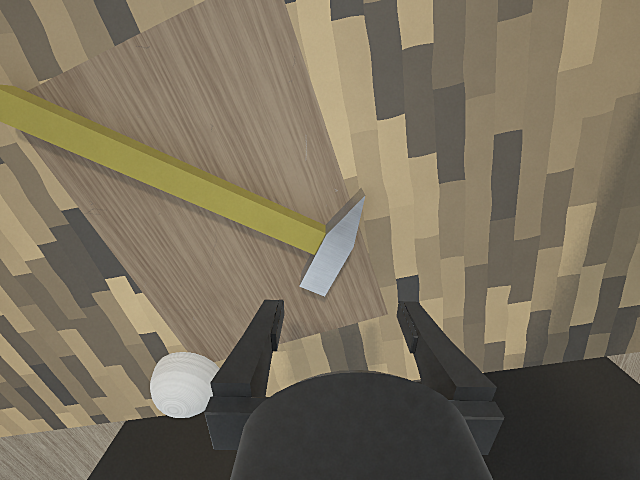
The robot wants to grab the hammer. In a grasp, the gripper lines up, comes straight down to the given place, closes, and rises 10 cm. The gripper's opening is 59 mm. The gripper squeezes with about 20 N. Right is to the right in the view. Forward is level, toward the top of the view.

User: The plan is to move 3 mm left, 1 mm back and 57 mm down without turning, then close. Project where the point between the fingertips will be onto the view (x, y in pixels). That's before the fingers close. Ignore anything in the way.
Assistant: (332, 257)

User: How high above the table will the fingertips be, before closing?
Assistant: 33 mm

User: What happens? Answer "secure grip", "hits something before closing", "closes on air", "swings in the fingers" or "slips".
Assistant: closes on air

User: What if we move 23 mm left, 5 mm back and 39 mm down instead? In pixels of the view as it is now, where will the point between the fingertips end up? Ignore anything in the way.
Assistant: (301, 276)

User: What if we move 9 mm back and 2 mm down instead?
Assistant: (339, 317)

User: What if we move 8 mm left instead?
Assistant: (326, 307)

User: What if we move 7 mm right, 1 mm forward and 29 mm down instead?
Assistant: (348, 277)

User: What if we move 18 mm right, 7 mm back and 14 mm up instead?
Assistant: (379, 337)

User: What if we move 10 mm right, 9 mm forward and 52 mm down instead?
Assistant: (351, 248)

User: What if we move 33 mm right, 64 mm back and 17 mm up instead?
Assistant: (398, 419)

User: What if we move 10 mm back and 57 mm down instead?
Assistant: (335, 268)
